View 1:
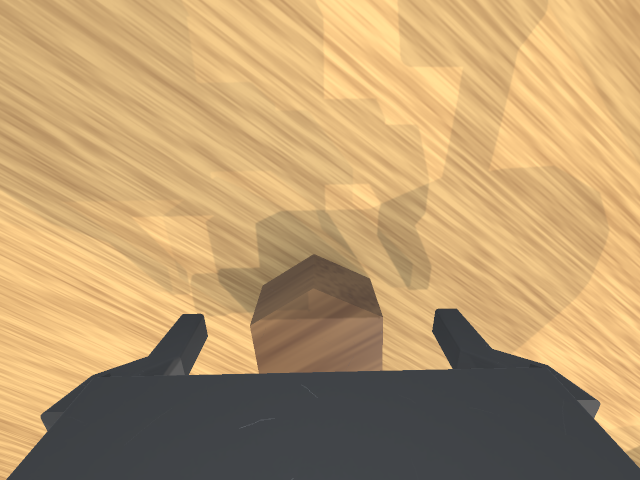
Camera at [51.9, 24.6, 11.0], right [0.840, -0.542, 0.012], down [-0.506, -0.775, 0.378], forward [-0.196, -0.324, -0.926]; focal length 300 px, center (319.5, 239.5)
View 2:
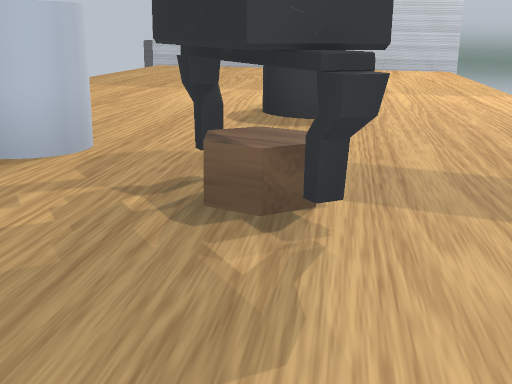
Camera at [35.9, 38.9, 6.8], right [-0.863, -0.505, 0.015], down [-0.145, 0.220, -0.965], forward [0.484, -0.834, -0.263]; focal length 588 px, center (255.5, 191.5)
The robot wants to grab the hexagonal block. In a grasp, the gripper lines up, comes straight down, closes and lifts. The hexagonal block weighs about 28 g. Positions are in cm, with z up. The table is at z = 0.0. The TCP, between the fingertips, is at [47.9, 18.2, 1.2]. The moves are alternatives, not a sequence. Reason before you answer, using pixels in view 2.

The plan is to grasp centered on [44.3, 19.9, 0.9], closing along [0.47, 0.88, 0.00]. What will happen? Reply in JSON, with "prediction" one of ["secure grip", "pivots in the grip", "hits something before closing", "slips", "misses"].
Open fingertips: [206, 217] and [405, 184]
Their height above the table: 0.9 cm
Way in: clear.
Between the pads: nothing. They close 1.0 cm to the side of it.
Answer: {"prediction": "misses"}

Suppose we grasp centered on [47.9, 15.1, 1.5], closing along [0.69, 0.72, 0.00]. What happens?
Open fingertips: [192, 154] and [377, 146]
Their height above the table: 1.5 cm
Way in: clear.
The fingers overlap it by 1.1 cm from their tips.
They only catch its edge, so the first finger pushes it aside.
Answer: A finger catches its edge, and pushes it aside.

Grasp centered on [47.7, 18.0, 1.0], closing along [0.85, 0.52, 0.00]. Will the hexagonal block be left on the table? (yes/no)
Open fingertips: [154, 172] and [368, 174]
Their height above the table: 1.0 cm
Way in: clear.
The fingers overlap it by 1.6 cm from their tips.
Width at the pads: 4.4 cm
Once gripped, the pads press on it head-on.
Weight: about 28 g
Center of mass: [260, 167], 0.1 cm horizontally from the middle of where it's gripped
The pads can hold that.
Answer: no

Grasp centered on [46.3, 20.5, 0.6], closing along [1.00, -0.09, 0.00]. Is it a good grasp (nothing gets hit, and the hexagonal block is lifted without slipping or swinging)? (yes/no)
Open fingertips: [173, 183] and [373, 225]
Their height above the table: 0.6 cm
Way in: clear.
The fingers overlap it by 2.0 cm from their tips.
They only catch its edge, so the first finger pushes it aside.
Answer: no

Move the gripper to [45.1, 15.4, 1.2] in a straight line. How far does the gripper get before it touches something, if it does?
Path of the gripper's tip: [256, 169] to [343, 165]
Height above the table: 1.2 cm to 1.2 cm
Nothing is in the way.
Answer: All the way

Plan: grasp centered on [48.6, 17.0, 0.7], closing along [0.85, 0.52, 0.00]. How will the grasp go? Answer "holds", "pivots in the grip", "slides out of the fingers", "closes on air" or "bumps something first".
Open fingertips: [154, 173] and [357, 175]
Their height above the table: 0.7 cm
Way in: clear.
The fingers overlap it by 2.0 cm from their tips.
Width at the pads: 4.4 cm
Once gripped, the pads press on it head-on.
Weight: about 28 g
Center of mass: [260, 167], 1.4 cm horizontally from the middle of where it's gripped
The pads can hold that.
Answer: holds
